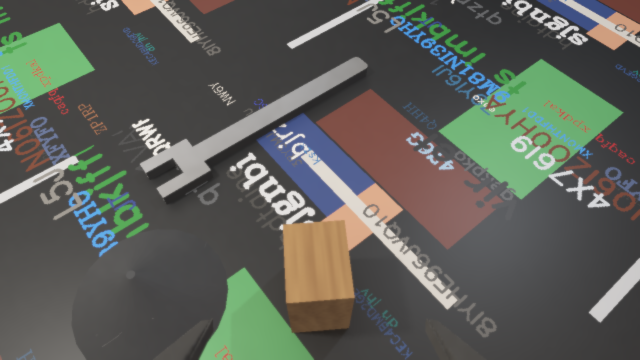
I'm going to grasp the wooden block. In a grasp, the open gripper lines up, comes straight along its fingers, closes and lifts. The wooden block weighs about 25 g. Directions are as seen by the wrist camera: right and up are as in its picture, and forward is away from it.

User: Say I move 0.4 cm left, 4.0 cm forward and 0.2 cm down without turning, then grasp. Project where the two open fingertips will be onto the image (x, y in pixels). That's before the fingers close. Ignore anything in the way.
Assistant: (224, 300) and (393, 300)

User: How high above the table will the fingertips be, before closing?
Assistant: 3.3 cm

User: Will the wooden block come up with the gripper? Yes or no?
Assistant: Yes

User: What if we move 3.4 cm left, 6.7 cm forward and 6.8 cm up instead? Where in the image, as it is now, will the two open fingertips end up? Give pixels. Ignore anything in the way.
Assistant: (174, 139) and (322, 139)

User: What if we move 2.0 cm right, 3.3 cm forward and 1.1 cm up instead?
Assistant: (282, 273) and (457, 273)

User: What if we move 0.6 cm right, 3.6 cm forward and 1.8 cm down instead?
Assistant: (247, 341) and (420, 341)
